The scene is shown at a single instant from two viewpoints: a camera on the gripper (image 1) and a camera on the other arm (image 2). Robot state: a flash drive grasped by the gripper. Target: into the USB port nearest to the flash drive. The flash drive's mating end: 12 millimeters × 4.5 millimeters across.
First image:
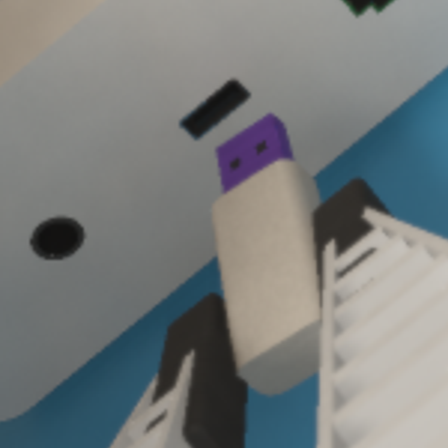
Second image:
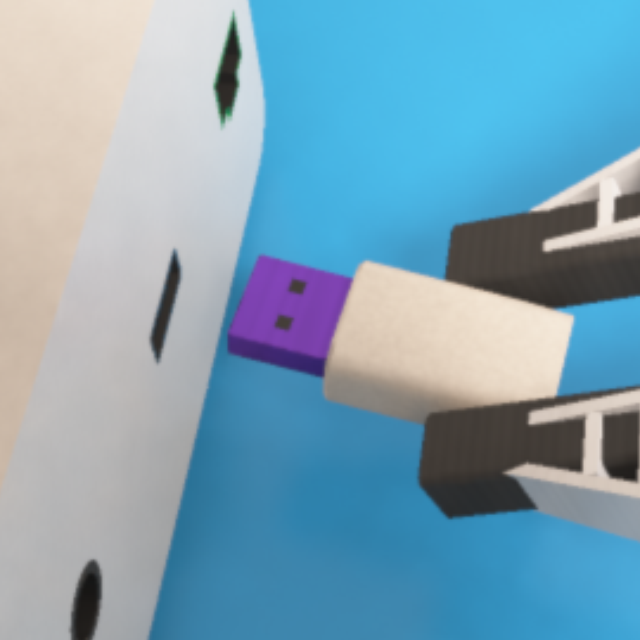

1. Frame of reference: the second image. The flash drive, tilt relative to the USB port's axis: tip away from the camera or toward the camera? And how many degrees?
Toward, 1.2°
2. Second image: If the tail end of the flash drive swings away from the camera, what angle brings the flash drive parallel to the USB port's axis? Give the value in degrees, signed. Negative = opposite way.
-1.2
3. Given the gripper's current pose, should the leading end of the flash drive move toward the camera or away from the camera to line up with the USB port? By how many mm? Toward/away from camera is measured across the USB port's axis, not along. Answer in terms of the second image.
Toward, 5 mm
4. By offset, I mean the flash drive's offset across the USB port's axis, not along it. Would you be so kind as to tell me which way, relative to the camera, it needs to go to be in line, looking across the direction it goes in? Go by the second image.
Toward the camera
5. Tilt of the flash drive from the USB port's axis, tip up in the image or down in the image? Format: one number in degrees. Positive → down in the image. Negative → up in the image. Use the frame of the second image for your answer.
-9.8
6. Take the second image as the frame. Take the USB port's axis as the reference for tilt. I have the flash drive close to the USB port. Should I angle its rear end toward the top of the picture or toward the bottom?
Top
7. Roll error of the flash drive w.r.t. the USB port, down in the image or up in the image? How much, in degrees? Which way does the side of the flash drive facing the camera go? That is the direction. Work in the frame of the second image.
Up, 1.1°
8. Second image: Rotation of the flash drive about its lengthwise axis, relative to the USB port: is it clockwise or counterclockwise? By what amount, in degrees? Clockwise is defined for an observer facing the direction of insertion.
Clockwise, 1.1°
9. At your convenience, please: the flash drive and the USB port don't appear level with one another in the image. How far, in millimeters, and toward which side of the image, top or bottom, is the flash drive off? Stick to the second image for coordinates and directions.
Toward the top, 1 mm
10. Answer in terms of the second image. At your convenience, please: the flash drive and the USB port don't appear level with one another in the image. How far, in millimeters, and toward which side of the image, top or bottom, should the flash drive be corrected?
Toward the bottom, 1 mm
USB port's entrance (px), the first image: [215, 109]
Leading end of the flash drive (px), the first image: [250, 135]
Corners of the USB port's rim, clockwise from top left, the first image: [180, 123], [233, 79], [249, 95], [197, 138]
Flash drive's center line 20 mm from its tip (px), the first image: [272, 237]
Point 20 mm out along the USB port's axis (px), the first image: [236, 186]
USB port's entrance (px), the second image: [166, 305]
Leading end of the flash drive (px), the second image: [243, 303]
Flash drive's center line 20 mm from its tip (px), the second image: [407, 345]
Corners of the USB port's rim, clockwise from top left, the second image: [174, 249], [180, 273], [157, 361], [150, 338]
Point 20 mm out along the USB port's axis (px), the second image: [339, 319]
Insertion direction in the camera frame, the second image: [-1.00, -0.08, 0.01]
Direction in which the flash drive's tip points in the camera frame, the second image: [-0.97, -0.25, -0.01]
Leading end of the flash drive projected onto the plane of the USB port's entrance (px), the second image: [177, 297]
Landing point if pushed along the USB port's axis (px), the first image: [241, 108]
